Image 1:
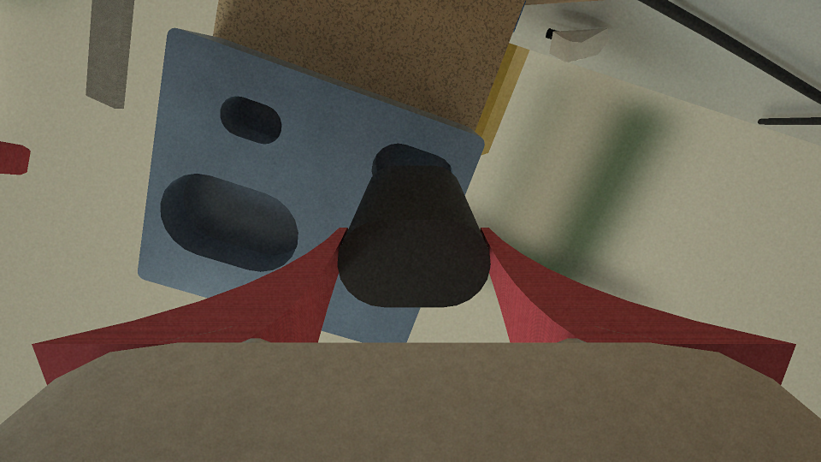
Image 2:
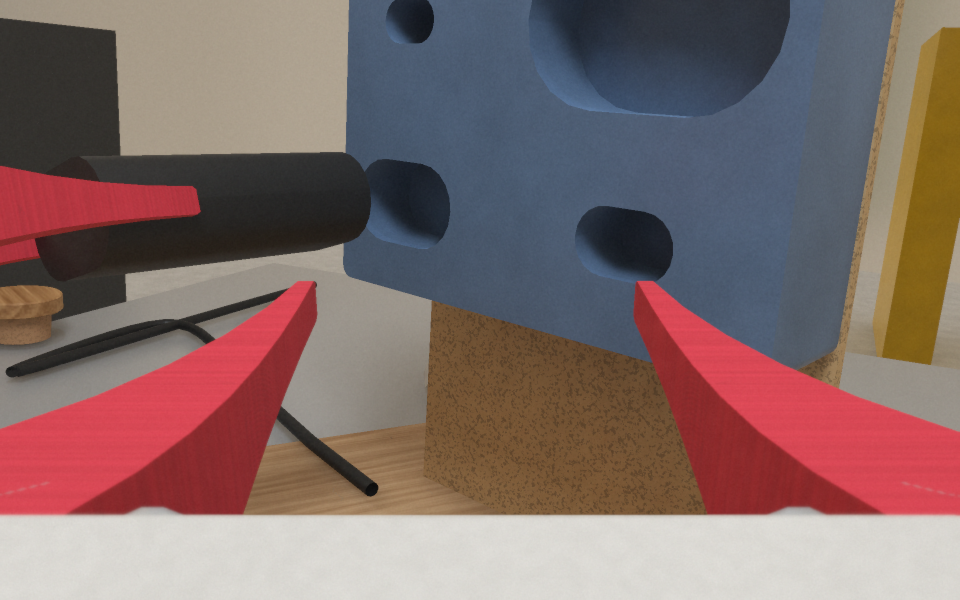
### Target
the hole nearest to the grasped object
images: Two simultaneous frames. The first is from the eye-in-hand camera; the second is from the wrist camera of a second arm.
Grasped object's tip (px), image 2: (324, 202)
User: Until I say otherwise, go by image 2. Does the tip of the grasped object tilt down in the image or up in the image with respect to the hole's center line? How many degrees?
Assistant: 0 degrees
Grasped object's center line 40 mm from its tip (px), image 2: (204, 211)
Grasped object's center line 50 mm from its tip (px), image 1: (414, 233)
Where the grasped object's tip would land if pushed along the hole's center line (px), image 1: (414, 179)
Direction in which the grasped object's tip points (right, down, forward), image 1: [0.00, -0.35, 0.94]
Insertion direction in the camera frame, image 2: [0.66, -0.14, 0.73]
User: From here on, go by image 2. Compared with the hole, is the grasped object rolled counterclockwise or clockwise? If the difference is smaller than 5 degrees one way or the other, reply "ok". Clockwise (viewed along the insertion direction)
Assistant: Counterclockwise
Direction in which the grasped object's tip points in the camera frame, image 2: [0.66, -0.14, 0.73]
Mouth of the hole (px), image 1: (413, 175)
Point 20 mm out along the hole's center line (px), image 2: (354, 207)
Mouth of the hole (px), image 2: (402, 203)
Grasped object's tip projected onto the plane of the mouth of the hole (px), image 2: (400, 197)
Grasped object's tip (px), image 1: (414, 194)
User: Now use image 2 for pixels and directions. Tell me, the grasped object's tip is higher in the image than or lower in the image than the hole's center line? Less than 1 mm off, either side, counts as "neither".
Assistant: Higher
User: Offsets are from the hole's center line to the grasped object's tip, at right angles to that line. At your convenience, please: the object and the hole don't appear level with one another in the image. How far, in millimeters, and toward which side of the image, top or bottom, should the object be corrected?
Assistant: Toward the bottom, 2.0 mm
